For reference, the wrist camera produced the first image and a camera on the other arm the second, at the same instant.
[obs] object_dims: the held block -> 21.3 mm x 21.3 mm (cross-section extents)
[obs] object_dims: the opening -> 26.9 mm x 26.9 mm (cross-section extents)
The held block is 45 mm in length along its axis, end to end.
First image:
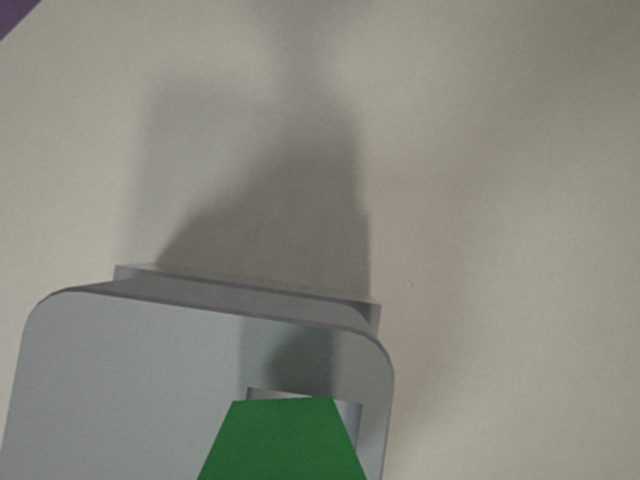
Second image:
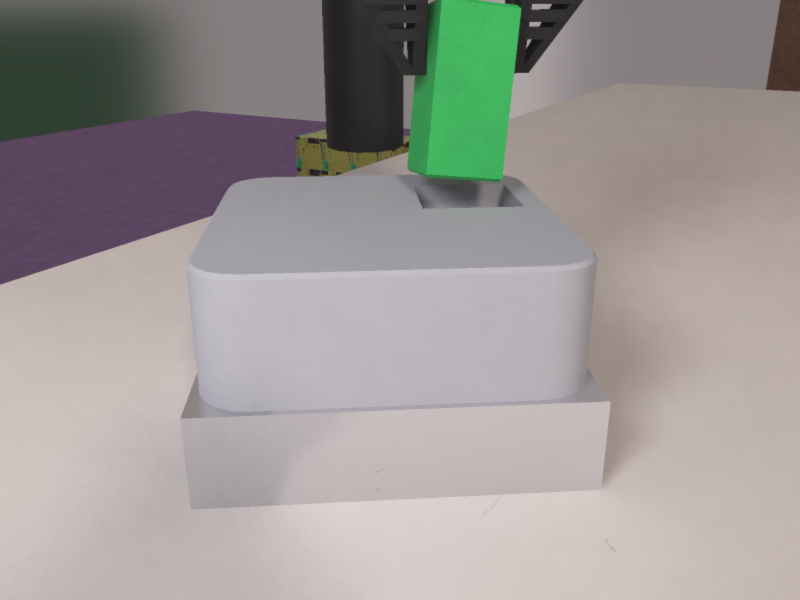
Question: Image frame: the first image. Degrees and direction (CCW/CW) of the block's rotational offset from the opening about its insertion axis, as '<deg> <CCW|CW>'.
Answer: 8 CCW

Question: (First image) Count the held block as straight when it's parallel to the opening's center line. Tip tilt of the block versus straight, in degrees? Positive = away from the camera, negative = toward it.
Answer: +8°

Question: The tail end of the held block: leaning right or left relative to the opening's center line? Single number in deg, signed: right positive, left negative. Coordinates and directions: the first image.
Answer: 5

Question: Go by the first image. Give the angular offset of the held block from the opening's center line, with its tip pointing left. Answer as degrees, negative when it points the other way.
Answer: 5

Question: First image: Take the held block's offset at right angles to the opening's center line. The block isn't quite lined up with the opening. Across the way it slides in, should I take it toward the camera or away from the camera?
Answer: away

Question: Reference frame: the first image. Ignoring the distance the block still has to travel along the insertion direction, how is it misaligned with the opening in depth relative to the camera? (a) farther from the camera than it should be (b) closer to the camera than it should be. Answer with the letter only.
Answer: b
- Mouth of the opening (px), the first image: x=296, y=454
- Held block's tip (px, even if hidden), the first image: x=282, y=450
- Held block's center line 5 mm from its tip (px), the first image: x=282, y=464
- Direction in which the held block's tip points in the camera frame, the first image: [-0.12, 0.15, 0.98]
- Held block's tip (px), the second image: x=452, y=176
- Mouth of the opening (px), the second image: x=465, y=195
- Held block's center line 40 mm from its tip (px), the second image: x=467, y=26
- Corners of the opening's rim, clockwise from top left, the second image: x=412, y=185, x=503, y=184, x=524, y=206, x=422, y=208
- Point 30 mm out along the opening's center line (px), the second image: x=469, y=84
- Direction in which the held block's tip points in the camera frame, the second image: [-0.08, 0.97, 0.22]
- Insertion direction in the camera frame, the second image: [0.00, 0.93, 0.36]
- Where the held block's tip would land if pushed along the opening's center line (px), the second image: x=452, y=192
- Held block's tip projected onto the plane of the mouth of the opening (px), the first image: x=285, y=436
